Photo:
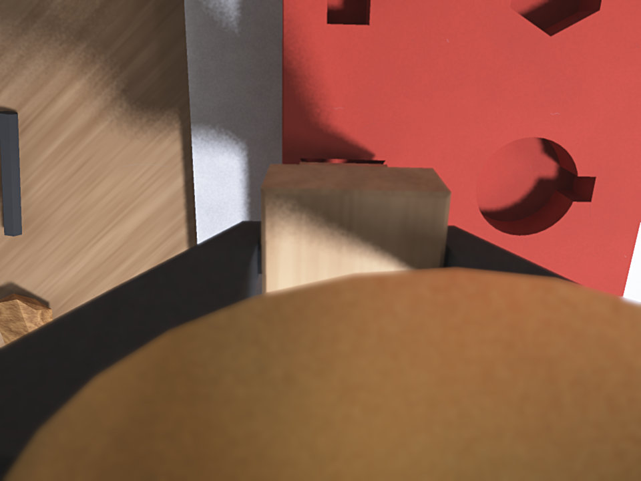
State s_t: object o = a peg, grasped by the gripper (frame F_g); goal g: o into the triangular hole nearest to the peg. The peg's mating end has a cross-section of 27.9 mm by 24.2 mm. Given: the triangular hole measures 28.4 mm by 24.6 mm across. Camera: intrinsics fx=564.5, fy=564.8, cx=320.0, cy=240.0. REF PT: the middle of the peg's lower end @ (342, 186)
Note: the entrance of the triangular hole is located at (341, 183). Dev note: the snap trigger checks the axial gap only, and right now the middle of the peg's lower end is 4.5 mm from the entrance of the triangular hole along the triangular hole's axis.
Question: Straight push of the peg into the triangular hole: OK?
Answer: Yes. It's lined up and straight, so push it straight in.

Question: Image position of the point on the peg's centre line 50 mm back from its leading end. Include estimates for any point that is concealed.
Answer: (348, 240)

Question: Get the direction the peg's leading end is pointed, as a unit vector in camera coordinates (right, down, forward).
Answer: [0.01, -0.35, 0.94]

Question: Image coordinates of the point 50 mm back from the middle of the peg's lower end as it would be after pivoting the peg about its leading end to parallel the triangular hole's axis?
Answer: (349, 239)

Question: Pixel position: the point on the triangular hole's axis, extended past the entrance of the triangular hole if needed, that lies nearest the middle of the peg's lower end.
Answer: (342, 186)

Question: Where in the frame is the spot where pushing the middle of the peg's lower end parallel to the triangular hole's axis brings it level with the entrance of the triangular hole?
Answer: (341, 183)
